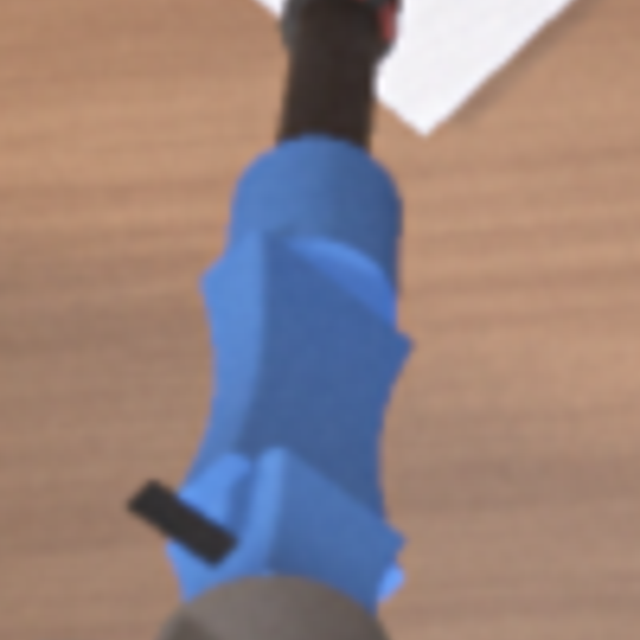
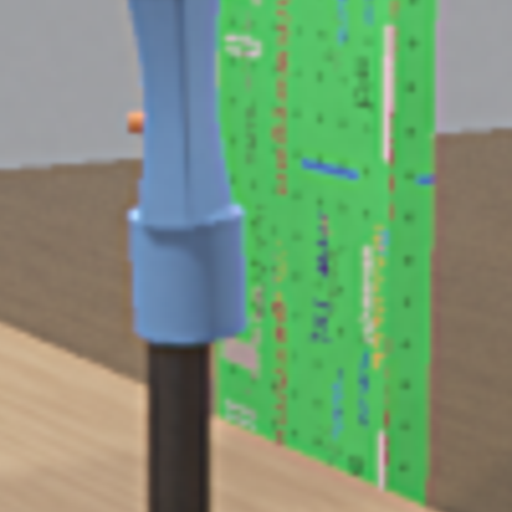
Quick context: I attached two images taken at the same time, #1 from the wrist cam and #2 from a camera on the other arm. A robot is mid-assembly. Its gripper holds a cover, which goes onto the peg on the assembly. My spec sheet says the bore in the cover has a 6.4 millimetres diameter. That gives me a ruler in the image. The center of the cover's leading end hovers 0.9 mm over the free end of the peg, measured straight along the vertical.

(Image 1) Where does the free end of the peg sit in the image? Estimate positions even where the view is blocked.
[313, 218]
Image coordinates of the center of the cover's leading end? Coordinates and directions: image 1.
[317, 207]
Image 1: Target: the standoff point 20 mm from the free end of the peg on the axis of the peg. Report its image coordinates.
[287, 403]
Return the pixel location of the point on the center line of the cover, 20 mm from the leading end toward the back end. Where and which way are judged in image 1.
[298, 410]
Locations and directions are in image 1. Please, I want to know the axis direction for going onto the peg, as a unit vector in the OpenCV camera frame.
[-0.03, -0.41, 0.91]
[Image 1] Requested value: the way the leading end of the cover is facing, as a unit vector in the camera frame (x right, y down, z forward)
[-0.04, -0.46, 0.89]
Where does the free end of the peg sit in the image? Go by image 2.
[178, 340]
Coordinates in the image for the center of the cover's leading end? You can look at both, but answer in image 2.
[191, 330]
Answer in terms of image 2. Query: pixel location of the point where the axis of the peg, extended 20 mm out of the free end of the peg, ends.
[177, 119]
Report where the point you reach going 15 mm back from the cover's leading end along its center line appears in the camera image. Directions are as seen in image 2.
[183, 167]
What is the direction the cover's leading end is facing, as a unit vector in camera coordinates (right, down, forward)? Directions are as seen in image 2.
[0.03, 0.96, 0.28]
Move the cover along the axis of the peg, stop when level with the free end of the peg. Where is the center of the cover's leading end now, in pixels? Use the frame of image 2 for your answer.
[191, 339]
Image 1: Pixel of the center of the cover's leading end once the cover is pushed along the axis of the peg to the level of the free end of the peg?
[318, 200]
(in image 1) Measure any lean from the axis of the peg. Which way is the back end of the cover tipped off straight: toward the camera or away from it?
The back end is tipped away from the camera.
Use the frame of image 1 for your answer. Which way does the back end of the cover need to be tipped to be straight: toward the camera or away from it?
The back end needs to be tipped toward the camera.
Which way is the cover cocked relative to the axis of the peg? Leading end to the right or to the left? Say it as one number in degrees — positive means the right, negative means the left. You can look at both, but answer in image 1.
-1
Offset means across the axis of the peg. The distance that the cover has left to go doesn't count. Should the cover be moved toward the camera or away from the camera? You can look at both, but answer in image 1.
away from the camera
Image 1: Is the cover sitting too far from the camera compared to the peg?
No
